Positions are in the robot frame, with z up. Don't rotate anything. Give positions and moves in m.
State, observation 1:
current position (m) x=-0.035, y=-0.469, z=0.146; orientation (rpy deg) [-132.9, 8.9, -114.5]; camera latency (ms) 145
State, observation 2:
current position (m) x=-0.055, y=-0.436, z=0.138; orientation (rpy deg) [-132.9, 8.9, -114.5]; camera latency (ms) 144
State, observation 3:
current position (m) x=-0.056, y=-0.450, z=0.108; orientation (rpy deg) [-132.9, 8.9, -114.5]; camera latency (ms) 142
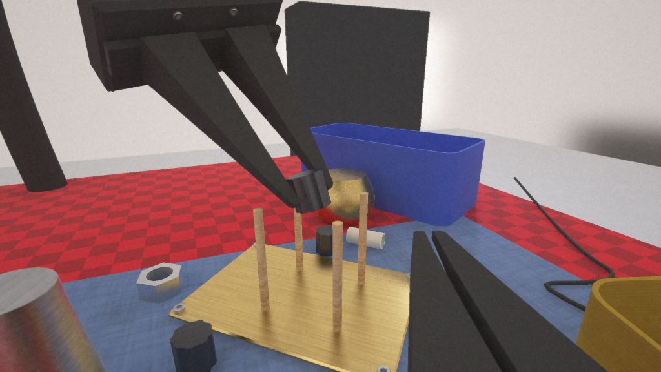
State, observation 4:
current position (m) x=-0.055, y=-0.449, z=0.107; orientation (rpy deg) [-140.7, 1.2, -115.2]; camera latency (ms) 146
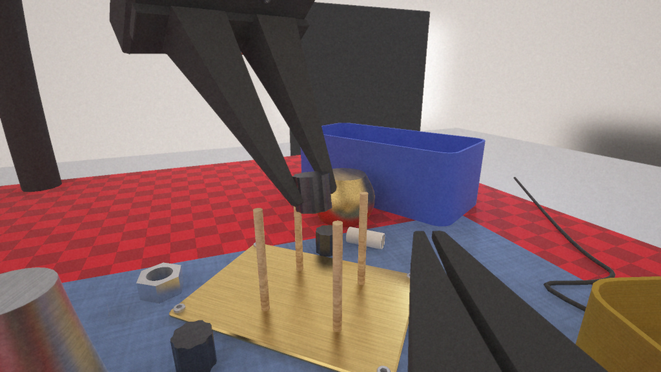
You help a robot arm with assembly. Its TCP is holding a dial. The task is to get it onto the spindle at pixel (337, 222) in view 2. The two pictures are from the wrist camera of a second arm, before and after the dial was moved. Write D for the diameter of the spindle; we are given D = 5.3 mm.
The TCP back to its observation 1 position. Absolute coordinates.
x=-0.035, y=-0.469, z=0.146
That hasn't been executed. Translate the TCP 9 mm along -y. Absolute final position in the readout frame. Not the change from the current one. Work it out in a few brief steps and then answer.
Now at x=-0.055, y=-0.449, z=0.107
Move by x=0.000, y=-0.009, z=0.000
x: -0.055 + 0.000 = -0.055
y: -0.449 - 0.009 = -0.458
z: 0.107 + 0.000 = 0.107
=> x=-0.055, y=-0.458, z=0.107
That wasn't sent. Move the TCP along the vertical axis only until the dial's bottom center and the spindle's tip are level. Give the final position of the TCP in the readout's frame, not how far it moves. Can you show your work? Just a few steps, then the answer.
Now at x=-0.055, y=-0.449, z=0.107
Move by x=0.000, y=0.000, z=-0.002
x: -0.055 + 0.000 = -0.055
y: -0.449 + 0.000 = -0.449
z: 0.107 - 0.002 = 0.105
=> x=-0.055, y=-0.449, z=0.105
